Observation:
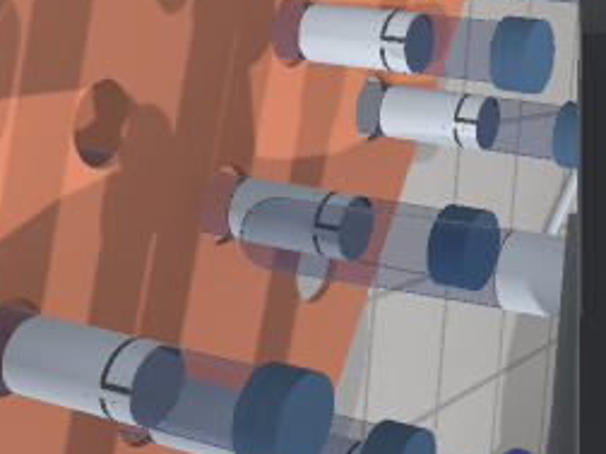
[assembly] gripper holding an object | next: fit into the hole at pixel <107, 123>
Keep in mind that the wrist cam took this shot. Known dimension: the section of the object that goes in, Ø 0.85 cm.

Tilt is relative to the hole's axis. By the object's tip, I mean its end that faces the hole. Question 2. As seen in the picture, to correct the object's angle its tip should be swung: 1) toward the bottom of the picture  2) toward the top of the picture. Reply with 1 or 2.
2
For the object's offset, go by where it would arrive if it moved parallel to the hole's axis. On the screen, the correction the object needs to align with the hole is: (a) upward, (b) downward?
(a) upward
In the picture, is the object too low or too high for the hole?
It's too low in the picture.
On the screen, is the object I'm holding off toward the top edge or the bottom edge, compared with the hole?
bottom
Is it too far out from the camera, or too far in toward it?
Too far out from the camera, 8.2 mm.
